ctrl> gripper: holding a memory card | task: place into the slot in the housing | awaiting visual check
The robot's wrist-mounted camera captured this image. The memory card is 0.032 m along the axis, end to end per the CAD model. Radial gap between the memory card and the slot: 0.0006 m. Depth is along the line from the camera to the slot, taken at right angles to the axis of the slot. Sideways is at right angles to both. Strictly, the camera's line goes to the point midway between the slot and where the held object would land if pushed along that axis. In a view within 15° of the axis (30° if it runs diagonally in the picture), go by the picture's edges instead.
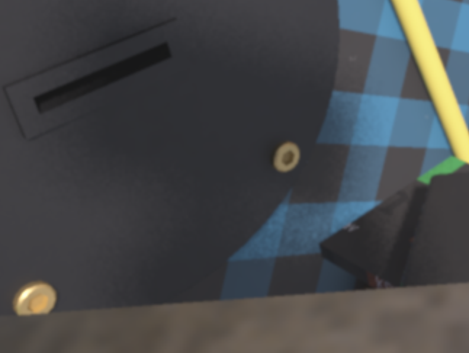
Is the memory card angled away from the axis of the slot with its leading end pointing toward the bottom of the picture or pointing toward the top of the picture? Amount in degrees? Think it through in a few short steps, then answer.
Leading end at (390, 202)
10 mm back along its center line: (443, 228)
If it were straight, that would be at (443, 228)
The difference has a component of 0.0 px toward the bottom of the picture
At about 8.11 px/mm, that's 0.0 / 8.11 = 0.0 mm
Its back end leans asin(0.0 / 10) = 0° that way
So: 0°

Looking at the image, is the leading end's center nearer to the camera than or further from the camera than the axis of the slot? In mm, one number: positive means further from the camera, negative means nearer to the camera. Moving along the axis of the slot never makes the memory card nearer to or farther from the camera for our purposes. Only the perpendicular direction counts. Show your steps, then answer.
Leading end at (390, 202), slot at (106, 76)
Gap along the axis ≈ 69.9 mm
Pushed straight in, it lands at (137, 81)
Its miss has a component of 29.3 px further from the camera
Scale that way ≈ 5.09 px/mm
Offset = 29.3 / 5.09 = 5.8 mm
So: 5.8

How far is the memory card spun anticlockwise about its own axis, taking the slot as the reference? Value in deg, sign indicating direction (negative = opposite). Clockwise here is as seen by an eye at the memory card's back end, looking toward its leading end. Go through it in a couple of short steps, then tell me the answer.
Across its leading end, its midline runs from (319, 249) to (451, 161)
Matched to the slot, that would run from (319, 251) to (451, 160)
So it's rolled about 1° clockwise
So: -1
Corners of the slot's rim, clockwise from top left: (32, 97), (167, 41), (172, 57), (39, 114)
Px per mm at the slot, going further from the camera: 5.2
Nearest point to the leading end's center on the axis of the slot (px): (357, 200)
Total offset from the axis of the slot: 6.0 mm
